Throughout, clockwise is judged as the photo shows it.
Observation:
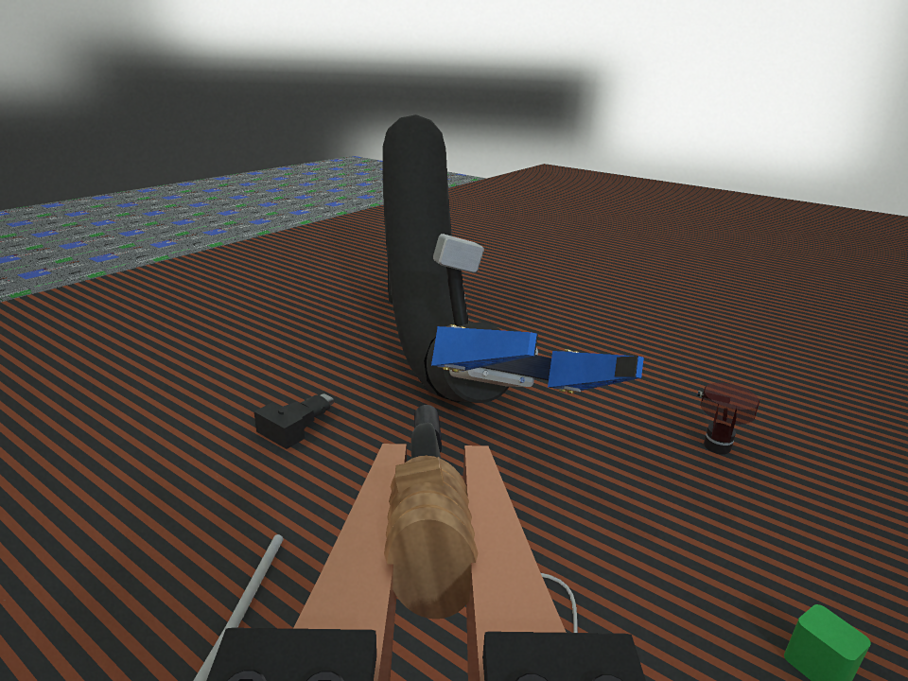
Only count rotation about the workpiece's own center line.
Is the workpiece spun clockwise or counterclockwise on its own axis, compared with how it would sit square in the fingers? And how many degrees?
12 degrees counterclockwise
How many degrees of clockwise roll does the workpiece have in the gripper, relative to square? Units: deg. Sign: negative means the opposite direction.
-12
